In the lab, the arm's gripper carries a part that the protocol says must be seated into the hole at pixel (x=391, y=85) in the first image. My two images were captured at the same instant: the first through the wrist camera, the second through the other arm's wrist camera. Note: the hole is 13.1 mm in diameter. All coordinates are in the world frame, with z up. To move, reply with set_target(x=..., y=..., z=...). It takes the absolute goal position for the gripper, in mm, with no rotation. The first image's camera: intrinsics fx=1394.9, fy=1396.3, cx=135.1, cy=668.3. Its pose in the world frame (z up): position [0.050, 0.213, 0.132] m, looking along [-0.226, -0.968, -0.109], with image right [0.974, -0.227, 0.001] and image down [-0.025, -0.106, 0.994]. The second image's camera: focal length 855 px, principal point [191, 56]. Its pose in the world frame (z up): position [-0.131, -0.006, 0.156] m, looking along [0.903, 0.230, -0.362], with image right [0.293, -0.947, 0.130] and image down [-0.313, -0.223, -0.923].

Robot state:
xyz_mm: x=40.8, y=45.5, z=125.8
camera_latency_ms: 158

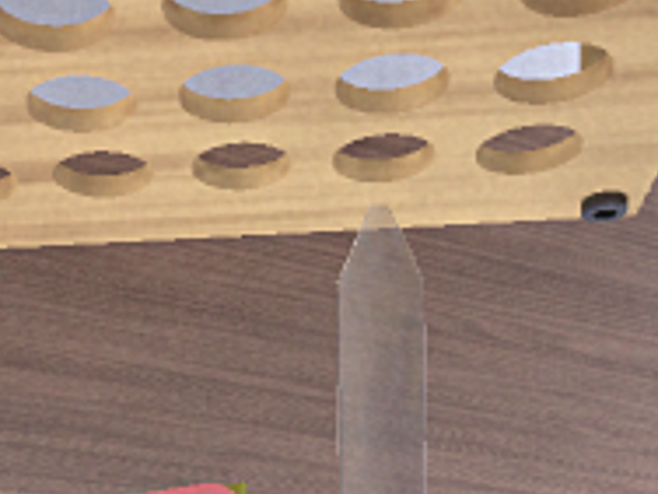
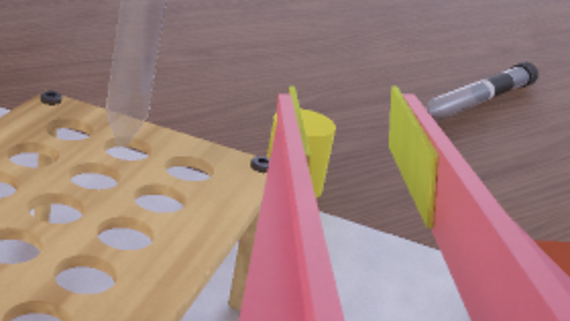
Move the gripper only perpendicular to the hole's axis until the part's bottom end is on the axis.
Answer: set_target(x=42.8, y=52.3, z=125.8)
